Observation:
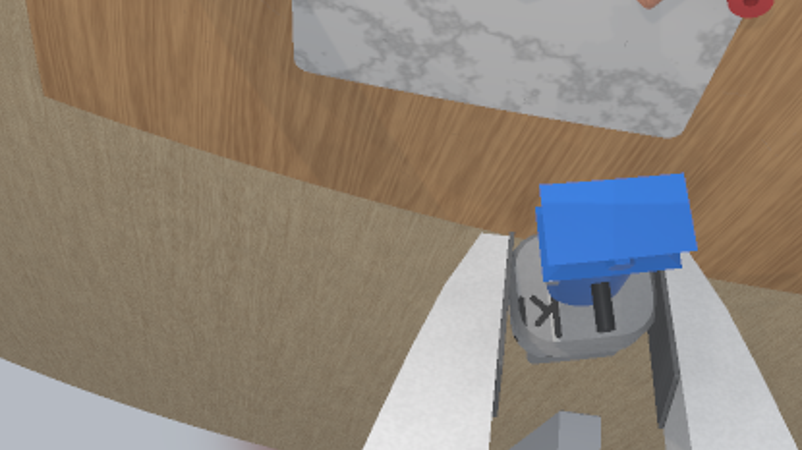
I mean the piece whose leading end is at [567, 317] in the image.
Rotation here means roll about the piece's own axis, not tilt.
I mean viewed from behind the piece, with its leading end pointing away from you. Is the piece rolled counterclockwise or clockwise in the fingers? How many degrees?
Counterclockwise, 11°
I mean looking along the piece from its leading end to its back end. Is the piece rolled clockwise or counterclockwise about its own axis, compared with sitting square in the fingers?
Clockwise
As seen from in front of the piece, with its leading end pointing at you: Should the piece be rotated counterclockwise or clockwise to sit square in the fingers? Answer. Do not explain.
Counterclockwise
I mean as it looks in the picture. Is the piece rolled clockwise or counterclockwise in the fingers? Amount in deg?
Counterclockwise, 11°
